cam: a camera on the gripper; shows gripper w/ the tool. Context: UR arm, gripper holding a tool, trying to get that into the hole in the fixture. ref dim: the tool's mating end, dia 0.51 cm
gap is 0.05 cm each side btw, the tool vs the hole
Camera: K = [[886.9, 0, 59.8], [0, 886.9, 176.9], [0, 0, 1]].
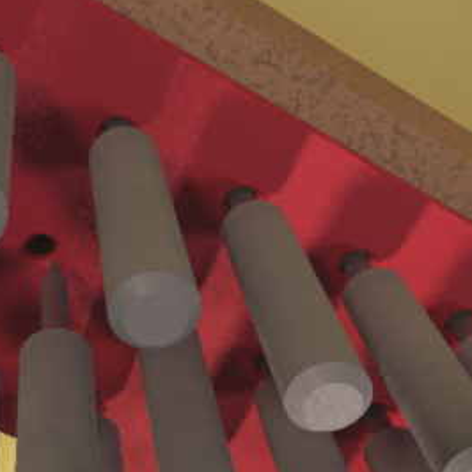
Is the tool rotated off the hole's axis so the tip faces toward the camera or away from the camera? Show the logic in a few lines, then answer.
Tip at [54, 261]
50 mm back along its center line: [57, 450]
If it were straight, that would be at [60, 438]
The difference has a component of 11.6 px away from the camera
At about 5.08 px/mm, that's 11.6 / 5.08 = 2.3 mm
Its tail end leans asin(2.3 / 50) = 3° that way, so its tip points toward the camera
=> Toward
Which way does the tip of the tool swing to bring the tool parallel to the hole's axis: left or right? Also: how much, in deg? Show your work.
Tip at [54, 261]
50 mm back along its center line: [57, 450]
If it were straight, that would be at [60, 438]
The difference has a component of 3.2 px left
At about 6.66 px/mm, that's 3.2 / 6.66 = 0.5 mm
Its tail end leans asin(0.5 / 50) = 1° that way, so its tip points right
=> Left, 1 degree
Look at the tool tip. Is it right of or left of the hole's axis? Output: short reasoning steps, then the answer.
Tip at [54, 261], hole at [40, 250]
Gap along the axis ≈ 3.5 mm
Pushed straight in, it lands at [54, 252]
Its miss has a component of 13.4 px right
Scale that way ≈ 4.92 px/mm
Offset = 13.4 / 4.92 = 2.7 mm
=> Right
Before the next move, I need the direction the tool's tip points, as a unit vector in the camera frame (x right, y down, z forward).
[-0.01, -0.48, 0.87]
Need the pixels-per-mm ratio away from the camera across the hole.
4.2
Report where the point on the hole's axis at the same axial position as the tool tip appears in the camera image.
[40, 259]
